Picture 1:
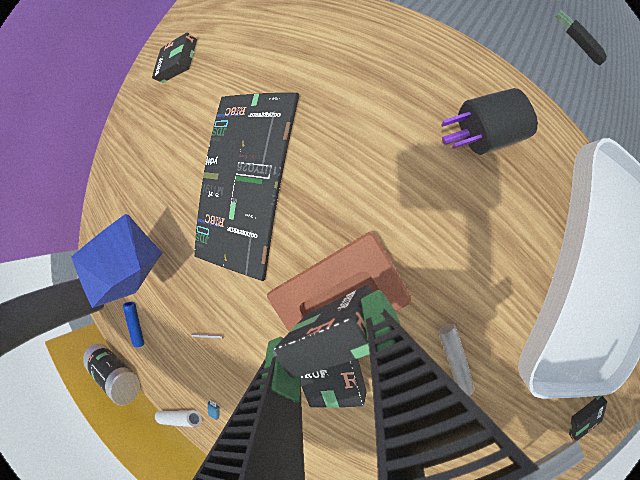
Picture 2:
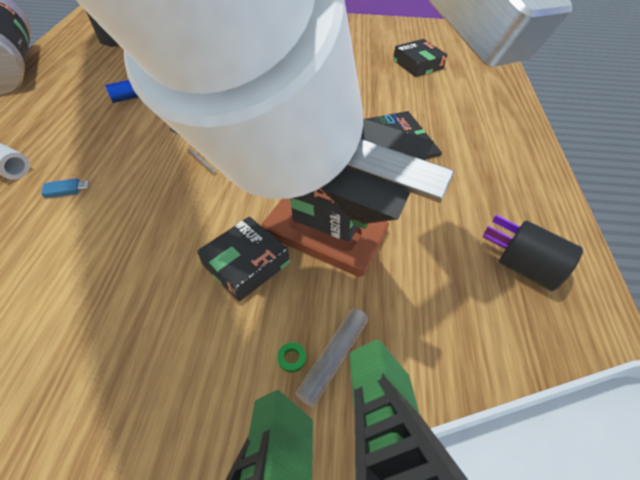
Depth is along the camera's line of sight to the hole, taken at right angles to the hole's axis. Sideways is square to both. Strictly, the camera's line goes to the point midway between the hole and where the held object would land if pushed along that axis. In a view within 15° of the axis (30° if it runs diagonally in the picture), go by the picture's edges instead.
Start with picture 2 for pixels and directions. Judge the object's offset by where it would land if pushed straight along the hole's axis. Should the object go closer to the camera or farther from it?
Farther
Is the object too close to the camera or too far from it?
Too close
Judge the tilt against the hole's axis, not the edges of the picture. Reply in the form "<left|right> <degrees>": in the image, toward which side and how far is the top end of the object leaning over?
left 3
